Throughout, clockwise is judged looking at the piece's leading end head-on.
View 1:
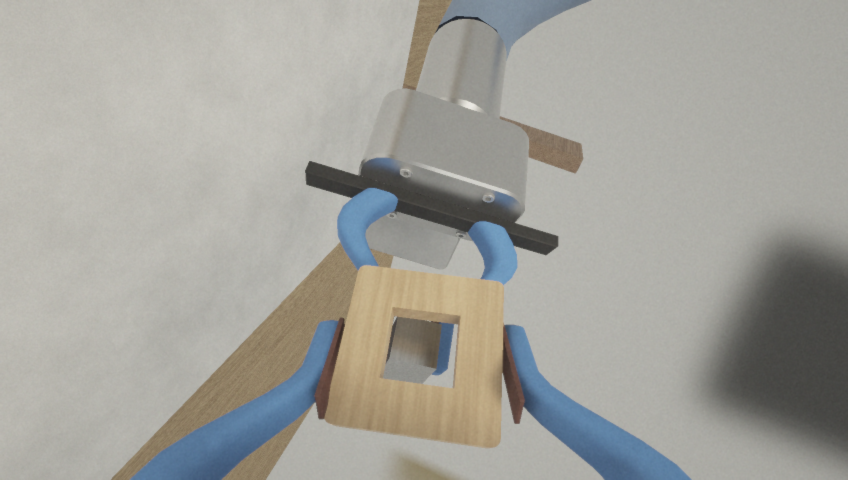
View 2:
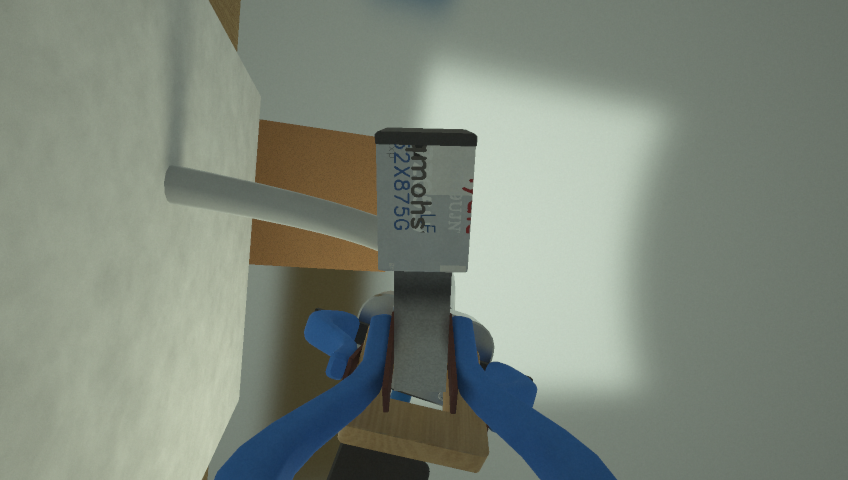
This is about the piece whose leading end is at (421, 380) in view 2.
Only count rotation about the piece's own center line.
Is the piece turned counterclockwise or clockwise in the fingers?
counterclockwise
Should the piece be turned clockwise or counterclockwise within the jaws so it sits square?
clockwise
